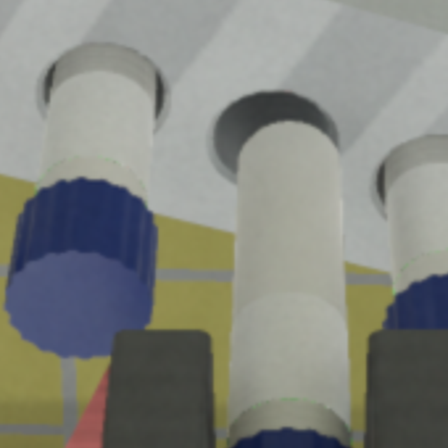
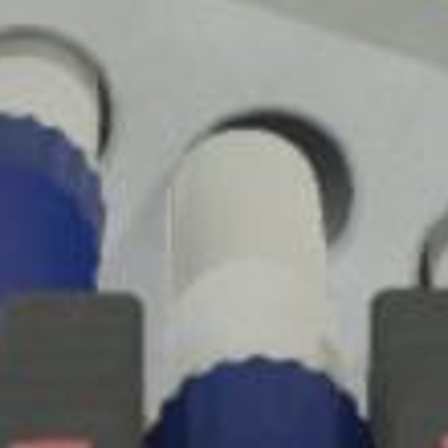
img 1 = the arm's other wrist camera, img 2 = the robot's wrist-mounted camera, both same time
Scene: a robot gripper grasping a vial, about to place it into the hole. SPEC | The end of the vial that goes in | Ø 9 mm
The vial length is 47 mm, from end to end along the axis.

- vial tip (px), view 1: [289, 158]
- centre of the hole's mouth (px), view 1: [272, 142]
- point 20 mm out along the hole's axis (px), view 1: [273, 296]
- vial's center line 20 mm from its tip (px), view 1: [289, 309]
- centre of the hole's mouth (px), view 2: [267, 197]
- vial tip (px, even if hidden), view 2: [243, 194]
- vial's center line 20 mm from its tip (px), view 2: [250, 318]
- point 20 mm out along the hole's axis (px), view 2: [274, 310]
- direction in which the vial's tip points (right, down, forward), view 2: [-0.10, -0.28, 0.95]
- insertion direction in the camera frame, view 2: [-0.09, -0.25, 0.96]
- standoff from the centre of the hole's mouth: 1.5 mm
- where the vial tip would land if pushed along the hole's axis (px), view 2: [243, 187]
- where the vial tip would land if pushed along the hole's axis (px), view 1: [289, 148]
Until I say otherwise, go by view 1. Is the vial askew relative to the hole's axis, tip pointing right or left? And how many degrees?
right, 1 degree
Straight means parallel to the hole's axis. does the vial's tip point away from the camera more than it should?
yes
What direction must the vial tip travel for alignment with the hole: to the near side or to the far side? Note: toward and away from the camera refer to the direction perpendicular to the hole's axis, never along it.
near side
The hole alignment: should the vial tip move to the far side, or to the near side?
near side
